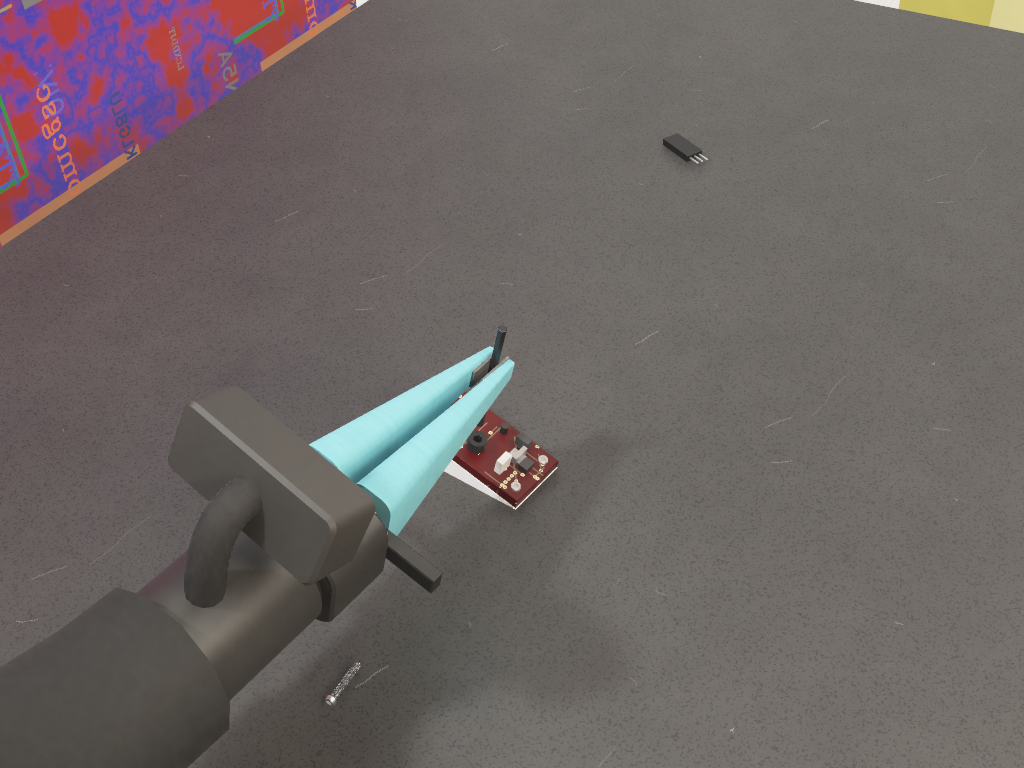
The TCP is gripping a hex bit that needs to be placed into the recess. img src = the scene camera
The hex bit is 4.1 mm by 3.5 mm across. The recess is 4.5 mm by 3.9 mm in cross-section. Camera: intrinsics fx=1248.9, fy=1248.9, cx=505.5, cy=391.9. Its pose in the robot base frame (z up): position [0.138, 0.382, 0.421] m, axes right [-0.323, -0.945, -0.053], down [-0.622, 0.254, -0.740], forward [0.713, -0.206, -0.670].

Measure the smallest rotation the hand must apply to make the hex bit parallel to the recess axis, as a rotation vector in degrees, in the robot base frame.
[0, 0, 0]
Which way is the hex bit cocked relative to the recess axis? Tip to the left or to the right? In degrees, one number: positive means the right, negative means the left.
0
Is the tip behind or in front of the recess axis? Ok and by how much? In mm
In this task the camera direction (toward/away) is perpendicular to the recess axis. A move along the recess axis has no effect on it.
Behind, 1 mm
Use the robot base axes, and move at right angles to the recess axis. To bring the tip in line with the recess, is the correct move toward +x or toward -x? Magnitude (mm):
-x, 1 mm
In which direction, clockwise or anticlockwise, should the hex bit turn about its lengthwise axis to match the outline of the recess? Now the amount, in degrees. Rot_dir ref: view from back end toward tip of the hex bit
Hard to tell from this view: probably between 10° clockwise and 24° anticlockwise. I'd look again from closer, or from another side.
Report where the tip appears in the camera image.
(479,423)
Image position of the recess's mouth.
(477,438)
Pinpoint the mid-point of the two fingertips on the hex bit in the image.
(501,360)
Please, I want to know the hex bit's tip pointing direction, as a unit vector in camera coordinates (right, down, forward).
[-0.16, 0.61, 0.78]
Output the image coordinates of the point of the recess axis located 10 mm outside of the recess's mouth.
(481,425)
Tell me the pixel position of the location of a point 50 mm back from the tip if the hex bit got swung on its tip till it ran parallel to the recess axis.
(496,354)
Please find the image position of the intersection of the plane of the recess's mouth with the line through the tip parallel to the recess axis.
(476,436)
